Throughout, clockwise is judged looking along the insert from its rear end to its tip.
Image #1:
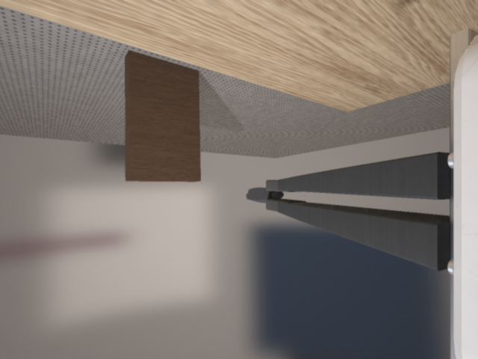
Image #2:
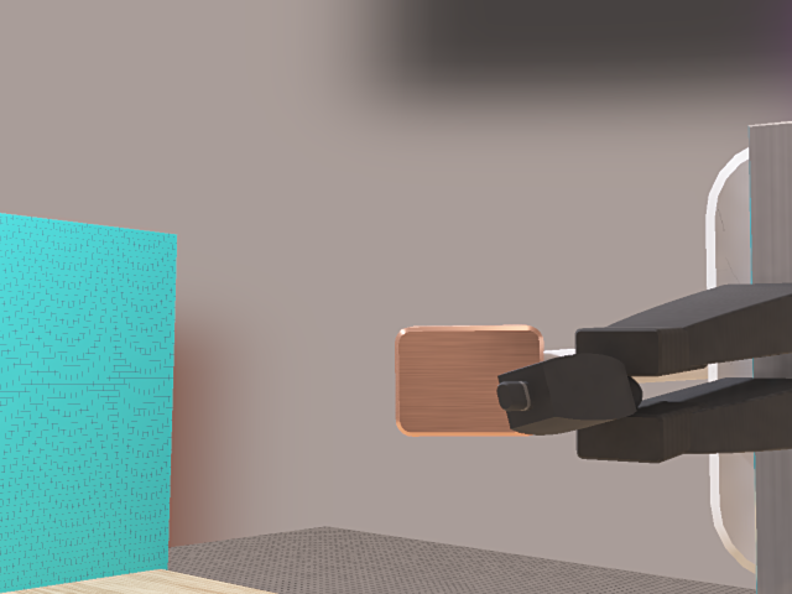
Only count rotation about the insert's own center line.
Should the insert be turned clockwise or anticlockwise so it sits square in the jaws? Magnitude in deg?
anticlockwise, 16°
